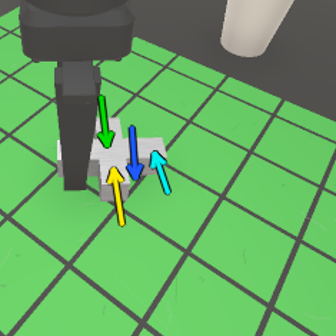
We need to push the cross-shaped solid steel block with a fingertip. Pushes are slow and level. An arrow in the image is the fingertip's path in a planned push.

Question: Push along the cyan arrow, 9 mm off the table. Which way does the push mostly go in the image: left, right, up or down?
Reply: up

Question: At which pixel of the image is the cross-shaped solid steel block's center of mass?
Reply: [110, 157]

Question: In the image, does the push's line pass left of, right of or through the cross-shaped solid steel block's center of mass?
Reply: Right of it

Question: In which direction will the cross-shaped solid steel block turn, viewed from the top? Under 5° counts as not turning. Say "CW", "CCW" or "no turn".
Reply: CCW
